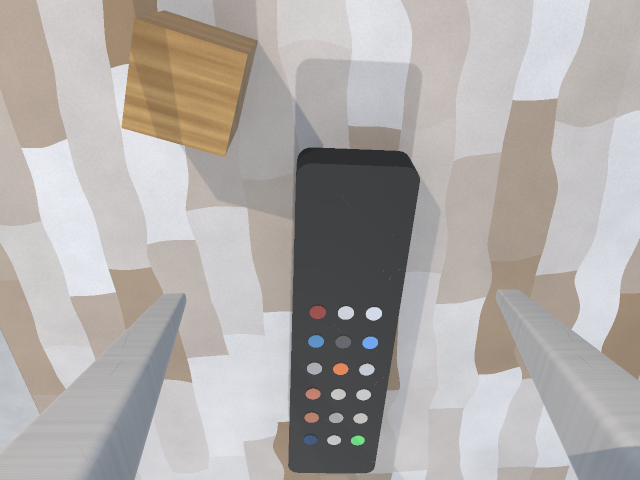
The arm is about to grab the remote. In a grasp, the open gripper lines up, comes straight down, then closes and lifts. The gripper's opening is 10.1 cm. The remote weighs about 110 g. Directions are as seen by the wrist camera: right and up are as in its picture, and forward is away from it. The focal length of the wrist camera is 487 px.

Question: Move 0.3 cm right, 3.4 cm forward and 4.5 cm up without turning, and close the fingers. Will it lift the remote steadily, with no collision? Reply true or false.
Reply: true
